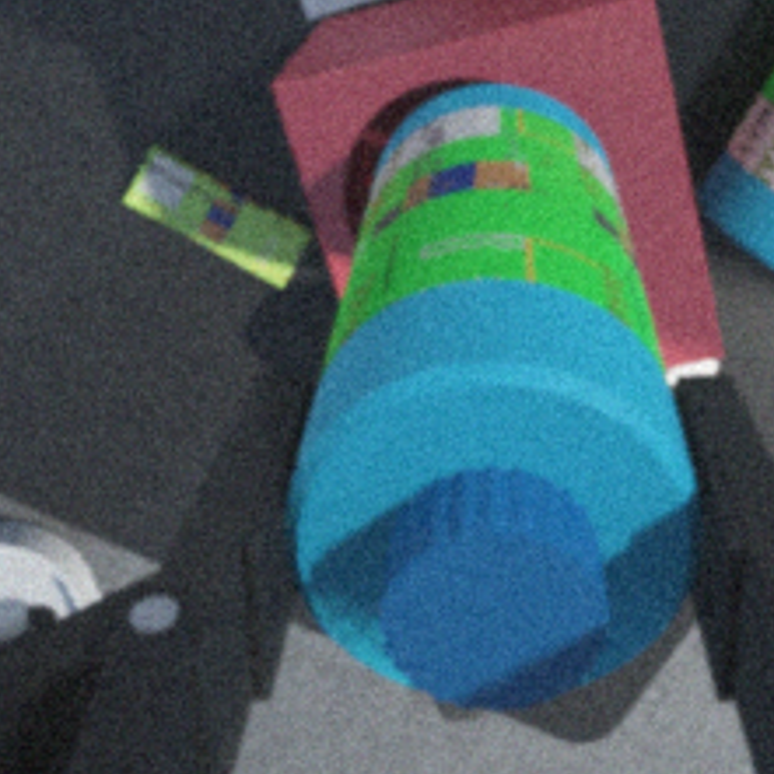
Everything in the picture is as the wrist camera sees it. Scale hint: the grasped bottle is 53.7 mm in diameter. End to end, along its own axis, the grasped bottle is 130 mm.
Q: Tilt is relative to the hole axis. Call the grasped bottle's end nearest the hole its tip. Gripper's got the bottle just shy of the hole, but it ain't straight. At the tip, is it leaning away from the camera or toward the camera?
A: Toward
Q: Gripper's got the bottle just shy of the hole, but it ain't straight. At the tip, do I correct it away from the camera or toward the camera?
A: Away
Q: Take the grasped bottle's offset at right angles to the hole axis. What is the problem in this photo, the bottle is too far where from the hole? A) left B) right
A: B
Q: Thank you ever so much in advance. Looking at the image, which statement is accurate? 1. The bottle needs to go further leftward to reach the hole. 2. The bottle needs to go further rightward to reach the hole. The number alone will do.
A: 1
